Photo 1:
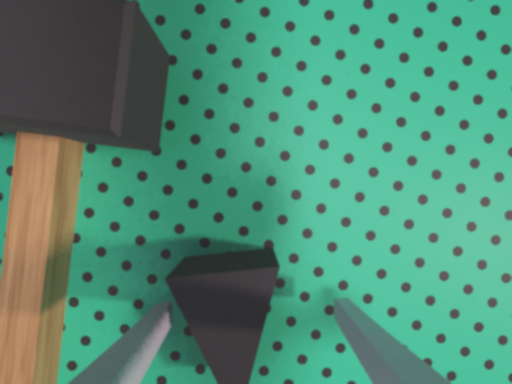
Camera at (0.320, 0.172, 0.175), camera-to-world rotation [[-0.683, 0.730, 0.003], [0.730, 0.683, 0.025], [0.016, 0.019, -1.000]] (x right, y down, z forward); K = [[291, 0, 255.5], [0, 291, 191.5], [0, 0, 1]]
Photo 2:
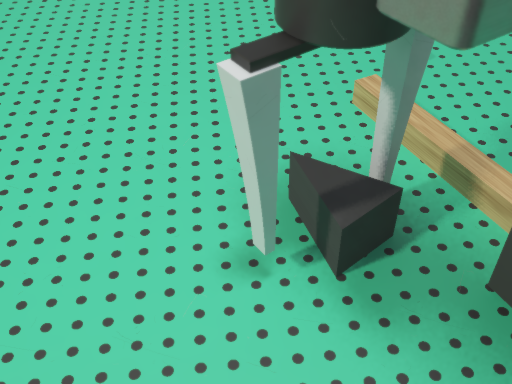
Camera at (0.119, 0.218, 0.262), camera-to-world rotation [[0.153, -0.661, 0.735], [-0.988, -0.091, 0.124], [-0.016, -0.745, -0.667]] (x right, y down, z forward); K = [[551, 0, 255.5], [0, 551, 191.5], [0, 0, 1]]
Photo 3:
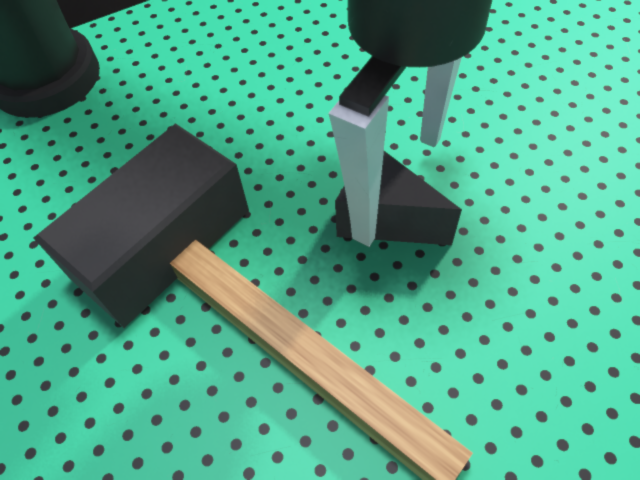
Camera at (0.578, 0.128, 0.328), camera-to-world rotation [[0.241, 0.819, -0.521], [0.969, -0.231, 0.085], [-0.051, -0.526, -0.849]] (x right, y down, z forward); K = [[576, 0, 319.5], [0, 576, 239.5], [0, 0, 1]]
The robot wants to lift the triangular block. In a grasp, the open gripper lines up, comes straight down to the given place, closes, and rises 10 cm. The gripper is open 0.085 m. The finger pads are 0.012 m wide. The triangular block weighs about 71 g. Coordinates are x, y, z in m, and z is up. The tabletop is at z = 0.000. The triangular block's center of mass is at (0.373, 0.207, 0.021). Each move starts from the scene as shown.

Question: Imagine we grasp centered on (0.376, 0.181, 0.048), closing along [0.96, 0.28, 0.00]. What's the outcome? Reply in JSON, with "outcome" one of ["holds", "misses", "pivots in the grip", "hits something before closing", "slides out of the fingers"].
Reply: {"outcome": "misses"}

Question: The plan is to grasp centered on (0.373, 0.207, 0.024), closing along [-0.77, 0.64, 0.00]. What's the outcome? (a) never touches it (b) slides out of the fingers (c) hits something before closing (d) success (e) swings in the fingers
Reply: d

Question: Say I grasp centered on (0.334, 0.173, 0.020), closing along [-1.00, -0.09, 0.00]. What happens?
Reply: A finger hits the triangular block on the way in.

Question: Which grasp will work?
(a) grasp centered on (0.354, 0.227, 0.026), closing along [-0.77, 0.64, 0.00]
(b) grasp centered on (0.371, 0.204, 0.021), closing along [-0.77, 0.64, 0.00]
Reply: (b)

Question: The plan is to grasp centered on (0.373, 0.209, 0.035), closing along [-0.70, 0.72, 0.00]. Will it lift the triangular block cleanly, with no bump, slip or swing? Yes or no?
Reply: Yes

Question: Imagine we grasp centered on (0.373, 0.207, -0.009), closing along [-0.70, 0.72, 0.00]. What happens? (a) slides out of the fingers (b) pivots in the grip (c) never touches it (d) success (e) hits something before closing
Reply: e

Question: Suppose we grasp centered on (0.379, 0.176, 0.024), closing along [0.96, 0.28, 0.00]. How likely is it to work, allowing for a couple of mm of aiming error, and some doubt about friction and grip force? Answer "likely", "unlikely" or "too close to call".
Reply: too close to call
